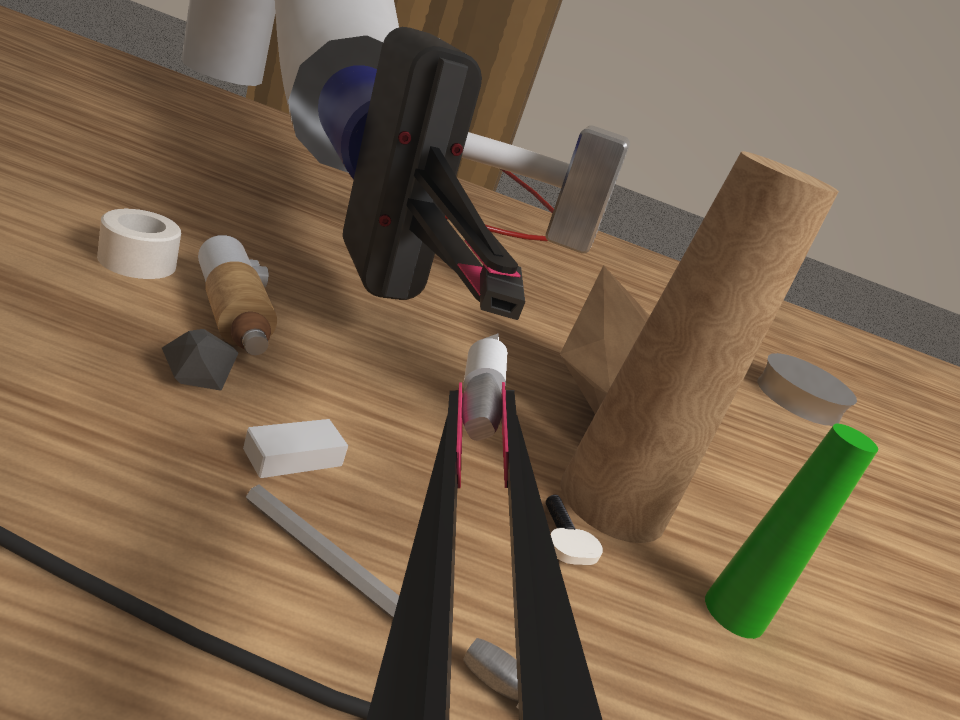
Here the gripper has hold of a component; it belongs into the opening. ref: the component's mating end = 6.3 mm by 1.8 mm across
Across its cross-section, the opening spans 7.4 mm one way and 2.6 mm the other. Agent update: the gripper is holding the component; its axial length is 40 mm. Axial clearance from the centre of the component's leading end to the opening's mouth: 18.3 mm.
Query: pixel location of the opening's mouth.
[502, 305]
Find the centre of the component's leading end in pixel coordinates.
[489, 339]
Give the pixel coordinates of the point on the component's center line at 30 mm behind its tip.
[482, 403]
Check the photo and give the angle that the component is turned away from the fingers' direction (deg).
4 degrees
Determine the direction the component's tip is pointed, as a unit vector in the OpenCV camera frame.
[0.06, -0.52, 0.85]
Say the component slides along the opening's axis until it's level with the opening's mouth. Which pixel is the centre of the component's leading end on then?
[488, 307]
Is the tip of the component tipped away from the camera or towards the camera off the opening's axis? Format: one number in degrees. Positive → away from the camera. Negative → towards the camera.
+1
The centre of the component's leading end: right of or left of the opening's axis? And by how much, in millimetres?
left, 4.2 mm
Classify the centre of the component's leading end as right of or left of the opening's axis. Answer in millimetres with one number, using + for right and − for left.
-4.2
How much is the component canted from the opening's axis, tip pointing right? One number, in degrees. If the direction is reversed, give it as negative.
+4
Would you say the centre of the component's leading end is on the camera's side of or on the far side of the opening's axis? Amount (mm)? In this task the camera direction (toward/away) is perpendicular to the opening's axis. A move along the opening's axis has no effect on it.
far side, 0.4 mm
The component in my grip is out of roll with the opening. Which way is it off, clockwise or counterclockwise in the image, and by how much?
Counterclockwise, by 42°.
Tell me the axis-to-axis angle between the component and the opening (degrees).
4 degrees
